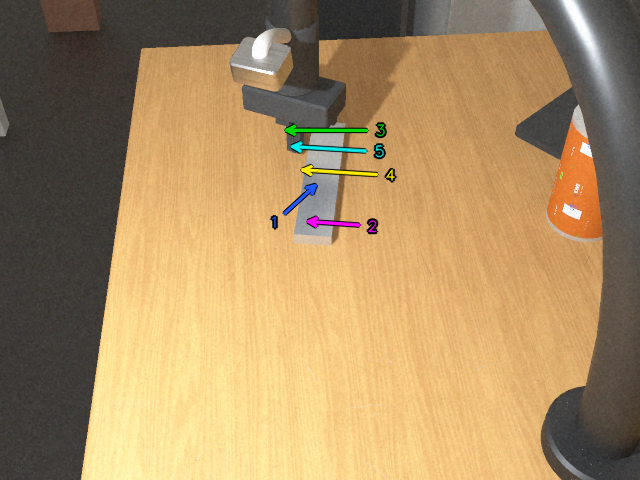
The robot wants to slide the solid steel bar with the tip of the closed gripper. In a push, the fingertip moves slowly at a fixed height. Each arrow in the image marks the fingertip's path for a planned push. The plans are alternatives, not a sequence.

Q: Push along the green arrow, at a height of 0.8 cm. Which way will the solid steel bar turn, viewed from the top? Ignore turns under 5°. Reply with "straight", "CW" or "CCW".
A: CCW

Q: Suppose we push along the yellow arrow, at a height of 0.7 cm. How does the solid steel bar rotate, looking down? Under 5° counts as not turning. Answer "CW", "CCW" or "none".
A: CCW

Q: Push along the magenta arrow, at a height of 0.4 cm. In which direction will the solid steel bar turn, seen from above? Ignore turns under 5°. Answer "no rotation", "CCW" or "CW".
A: CW
